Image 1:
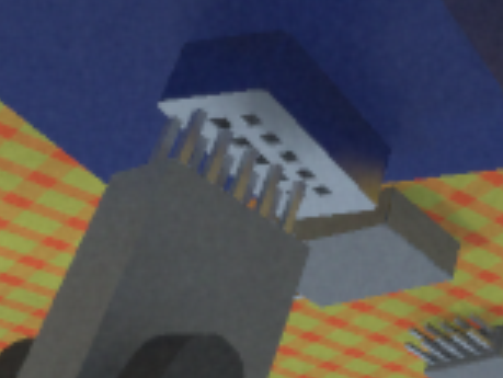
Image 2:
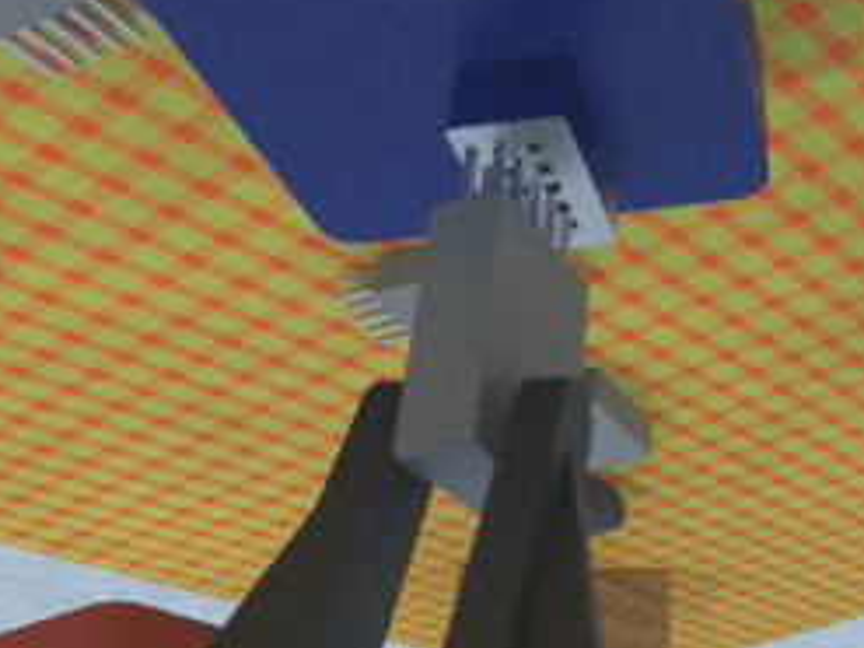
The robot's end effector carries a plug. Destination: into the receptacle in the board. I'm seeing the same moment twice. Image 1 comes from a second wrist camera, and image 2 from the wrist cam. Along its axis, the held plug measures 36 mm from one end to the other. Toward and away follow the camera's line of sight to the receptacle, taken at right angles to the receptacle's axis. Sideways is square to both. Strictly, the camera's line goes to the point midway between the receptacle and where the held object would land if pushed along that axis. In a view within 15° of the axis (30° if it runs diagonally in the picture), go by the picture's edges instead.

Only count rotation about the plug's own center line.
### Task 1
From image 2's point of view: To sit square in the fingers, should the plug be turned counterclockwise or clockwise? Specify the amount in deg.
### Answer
11.2° clockwise
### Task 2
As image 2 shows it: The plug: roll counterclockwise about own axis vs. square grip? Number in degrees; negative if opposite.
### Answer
+11.2
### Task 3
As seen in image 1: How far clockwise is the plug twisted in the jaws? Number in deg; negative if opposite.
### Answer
-11.2
